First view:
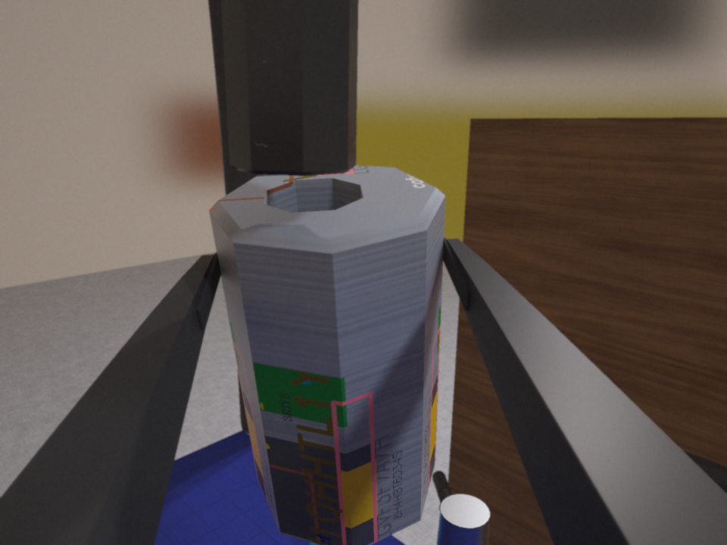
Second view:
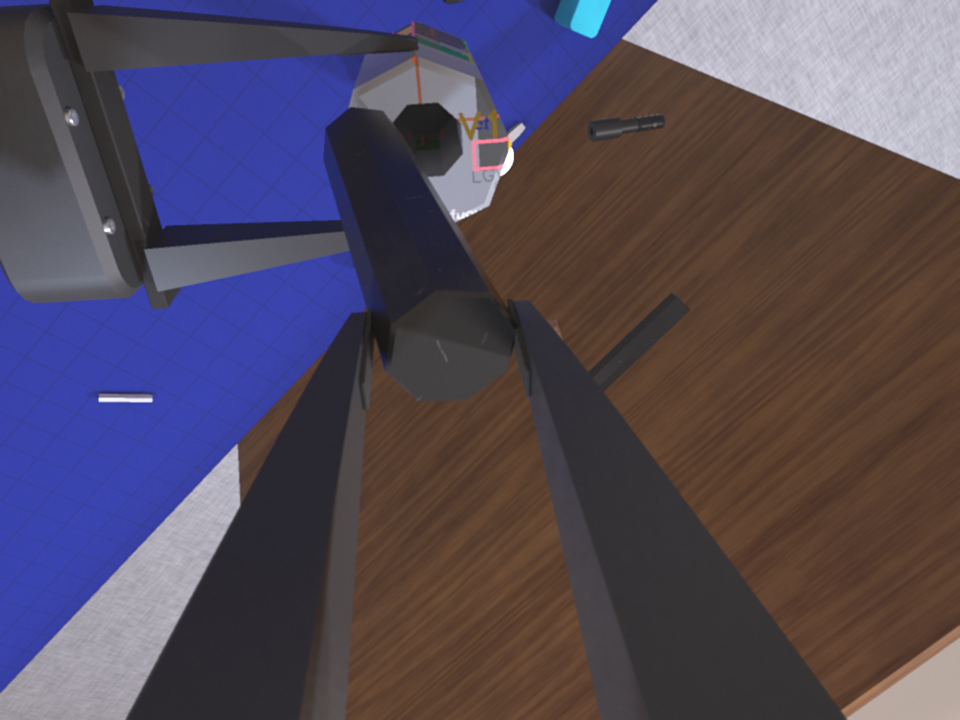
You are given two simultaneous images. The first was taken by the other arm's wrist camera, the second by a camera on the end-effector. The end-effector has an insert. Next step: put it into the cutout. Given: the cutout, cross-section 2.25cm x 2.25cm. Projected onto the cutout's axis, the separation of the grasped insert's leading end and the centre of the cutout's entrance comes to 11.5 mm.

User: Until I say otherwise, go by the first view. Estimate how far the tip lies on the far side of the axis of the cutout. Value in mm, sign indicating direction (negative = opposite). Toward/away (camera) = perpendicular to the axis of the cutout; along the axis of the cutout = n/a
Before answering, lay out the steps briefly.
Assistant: The first view: tip at [294, 169], cutout at [313, 193]
The second view: tip at [362, 146], cutout at [425, 141]
Let g be the gap along the axis, d the offset away from the first view's camera, and s the offset to the right in the first view
s ≈ -3.5 mm
In the first view it looks 4.9 mm out along the axis: 0.95 g + 0.33 d = 4.9
In the second view it looks -18.5 mm across the axis (right is positive): 1.0 d + 0.06 s = -18.5
Solving: g = 11.5 mm, d = -18.3 mm
Answer: -18.3

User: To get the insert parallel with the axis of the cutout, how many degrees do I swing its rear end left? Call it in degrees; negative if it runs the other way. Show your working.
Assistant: Tip at [294, 169]
20 mm back along its center line: [292, 57]
If it were straight, that would be at [283, 57]
The difference has a component of 8.6 px right
At about 5.67 px/mm, that's 8.6 / 5.67 = 1.5 mm
Its rear end leans asin(1.5 / 20) = 4° that way, so its tip points left
Answer: 4

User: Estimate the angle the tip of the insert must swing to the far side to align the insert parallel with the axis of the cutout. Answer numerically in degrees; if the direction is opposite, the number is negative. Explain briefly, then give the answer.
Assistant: If it were straight, the insert would be seen about 74° from end-on
It's seen about 84° from end-on
Its rear end leans 84 - 74 = 10° to the far side, so its tip points to the near side
Answer: 10

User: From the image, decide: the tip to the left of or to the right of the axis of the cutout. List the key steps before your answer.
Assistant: Tip at [294, 169], cutout at [313, 193]
Gap along the axis ≈ 11.5 mm
Pushed straight in, it lands at [300, 224]
Its miss has a component of 16.1 px left
Scale that way ≈ 4.63 px/mm
Offset = 16.1 / 4.63 = 3.5 mm
Answer: left
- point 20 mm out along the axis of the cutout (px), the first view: [306, 105]
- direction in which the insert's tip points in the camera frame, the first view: [-0.02, 0.96, 0.29]
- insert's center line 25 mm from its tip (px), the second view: [376, 177]
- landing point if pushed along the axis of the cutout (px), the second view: [365, 136]
